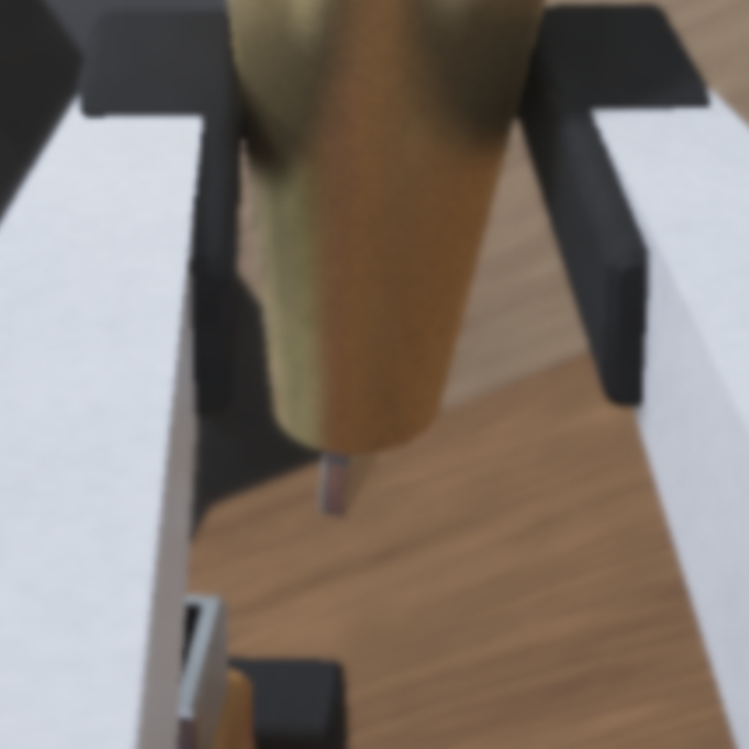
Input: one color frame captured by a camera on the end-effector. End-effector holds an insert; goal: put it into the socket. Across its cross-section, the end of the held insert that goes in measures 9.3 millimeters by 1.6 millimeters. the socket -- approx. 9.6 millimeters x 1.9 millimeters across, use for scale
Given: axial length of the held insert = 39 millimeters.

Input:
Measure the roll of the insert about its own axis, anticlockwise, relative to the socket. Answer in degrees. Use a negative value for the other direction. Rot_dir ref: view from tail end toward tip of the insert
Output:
-11

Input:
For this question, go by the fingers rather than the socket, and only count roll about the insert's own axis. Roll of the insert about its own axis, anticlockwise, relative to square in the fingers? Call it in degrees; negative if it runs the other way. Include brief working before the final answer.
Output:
Across its tip, its midline runs from (340, 475) to (365, 480)
Square in the fingers, that would run from (340, 477) to (365, 478)
So it's rolled about 18° clockwise
Answer: -18

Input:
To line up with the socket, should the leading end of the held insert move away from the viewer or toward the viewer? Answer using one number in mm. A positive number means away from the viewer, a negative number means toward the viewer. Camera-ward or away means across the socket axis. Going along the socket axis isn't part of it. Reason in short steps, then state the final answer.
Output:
Tip at (352, 477), socket at (175, 648)
Gap along the axis ≈ 11.7 mm
Pushed straight in, it lands at (353, 642)
Its miss has a component of 2.0 px away from the viewer
Scale that way ≈ 9.64 px/mm
Offset = 2.0 / 9.64 = 0.2 mm
Answer: -0.2

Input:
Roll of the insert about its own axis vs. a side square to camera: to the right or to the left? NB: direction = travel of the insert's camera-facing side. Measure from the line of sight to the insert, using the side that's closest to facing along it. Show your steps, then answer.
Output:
Across its tip, its midline runs from (340, 475) to (365, 480)
Square to the camera, that would run from (340, 476) to (365, 478)
So it's rolled about 14° to the left
Answer: Left

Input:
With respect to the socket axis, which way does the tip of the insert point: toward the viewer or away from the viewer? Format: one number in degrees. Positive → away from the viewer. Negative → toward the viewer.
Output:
1
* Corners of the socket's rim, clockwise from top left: (174, 602), (203, 604), (177, 697), (146, 695)
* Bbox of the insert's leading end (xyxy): [319, 439, 384, 518]
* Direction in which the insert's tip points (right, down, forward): [-0.05, 0.94, 0.35]
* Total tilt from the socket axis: 4°
